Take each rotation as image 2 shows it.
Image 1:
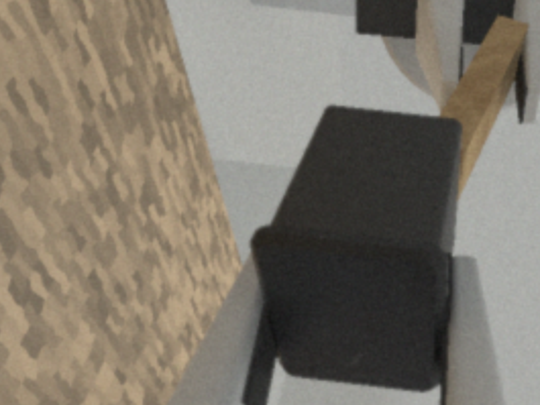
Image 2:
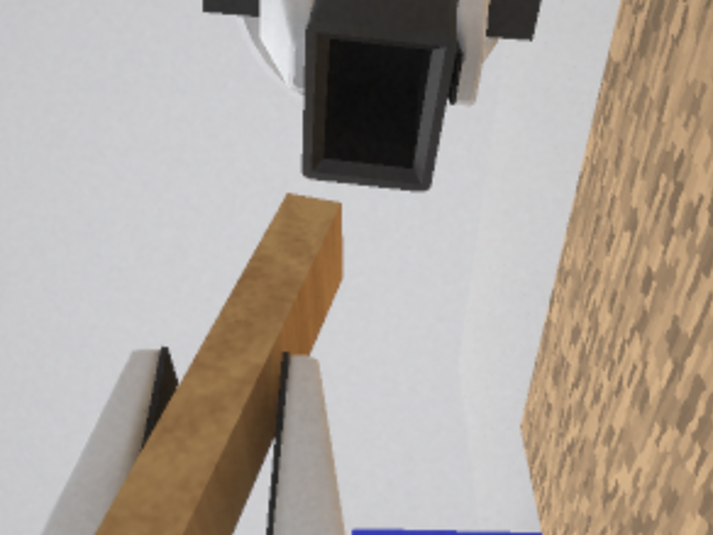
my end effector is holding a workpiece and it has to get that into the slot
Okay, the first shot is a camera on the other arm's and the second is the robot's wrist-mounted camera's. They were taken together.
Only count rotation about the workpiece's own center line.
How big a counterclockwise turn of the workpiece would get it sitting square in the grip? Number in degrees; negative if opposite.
-3
